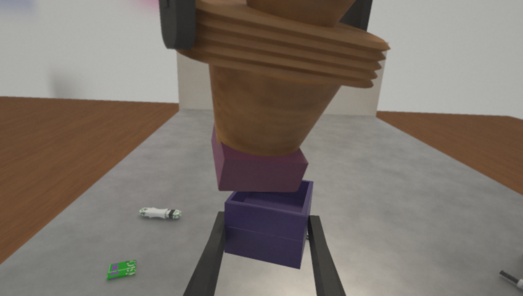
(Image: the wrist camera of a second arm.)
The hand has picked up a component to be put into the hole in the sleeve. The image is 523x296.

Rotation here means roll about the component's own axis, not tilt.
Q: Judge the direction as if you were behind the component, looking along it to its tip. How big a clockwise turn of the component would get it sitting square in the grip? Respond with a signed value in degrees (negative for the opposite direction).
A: -21
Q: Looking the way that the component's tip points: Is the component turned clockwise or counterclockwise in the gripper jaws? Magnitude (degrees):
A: Clockwise, 21°
